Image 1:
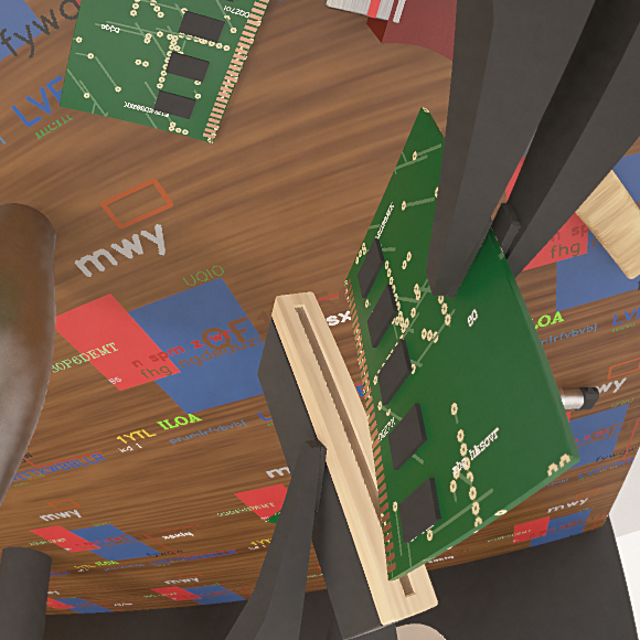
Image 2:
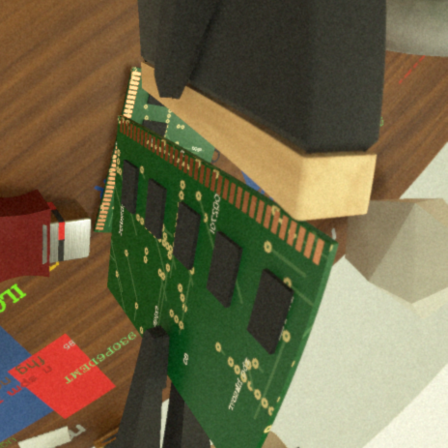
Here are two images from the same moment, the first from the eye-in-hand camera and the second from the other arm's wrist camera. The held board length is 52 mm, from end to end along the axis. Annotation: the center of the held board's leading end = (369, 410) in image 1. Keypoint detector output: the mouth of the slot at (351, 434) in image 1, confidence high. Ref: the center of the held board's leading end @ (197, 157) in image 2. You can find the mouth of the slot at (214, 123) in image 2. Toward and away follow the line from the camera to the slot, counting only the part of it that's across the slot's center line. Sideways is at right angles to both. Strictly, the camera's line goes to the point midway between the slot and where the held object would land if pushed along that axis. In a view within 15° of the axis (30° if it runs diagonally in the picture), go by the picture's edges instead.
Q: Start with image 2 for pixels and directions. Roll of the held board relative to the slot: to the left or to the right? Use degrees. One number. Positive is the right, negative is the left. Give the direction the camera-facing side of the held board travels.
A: 14

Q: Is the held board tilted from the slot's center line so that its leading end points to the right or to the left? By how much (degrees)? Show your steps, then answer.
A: Leading end at (197, 157)
30 mm back along its center line: (179, 290)
If it were straight, that would be at (188, 289)
The difference has a component of 8.7 px to the left
At about 4.47 px/mm, that's 8.7 / 4.47 = 1.9 mm
Its tail end leans asin(1.9 / 30) = 4° that way, so its leading end points to the right
Answer: Right, 4°

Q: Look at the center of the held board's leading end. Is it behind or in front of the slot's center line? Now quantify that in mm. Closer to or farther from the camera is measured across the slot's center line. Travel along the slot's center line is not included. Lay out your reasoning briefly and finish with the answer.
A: Image 2: leading end at (197, 157), slot at (214, 123)
Image 1: leading end at (369, 410), slot at (351, 434)
Let g be the gap along the axis, d the offset away from image 2's camera, and s the offset to the right in image 2
s ≈ -3.1 mm
In image 2 it looks 6.6 mm out along the axis: 0.97 g - 0.24 d = 6.6
In image 1 it looks 0.6 mm across the axis (right is positive): -0.93 d - 0.37 s = 0.6
Solving: g = 6.9 mm, d = 0.6 mm
Answer: Behind, 0.6 mm
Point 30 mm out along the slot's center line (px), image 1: (398, 356)
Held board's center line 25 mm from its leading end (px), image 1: (418, 339)
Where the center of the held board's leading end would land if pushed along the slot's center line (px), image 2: (198, 122)
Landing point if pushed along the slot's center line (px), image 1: (360, 425)

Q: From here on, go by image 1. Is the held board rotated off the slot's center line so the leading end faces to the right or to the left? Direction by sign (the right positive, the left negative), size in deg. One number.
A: -2

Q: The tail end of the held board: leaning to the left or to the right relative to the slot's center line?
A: Right
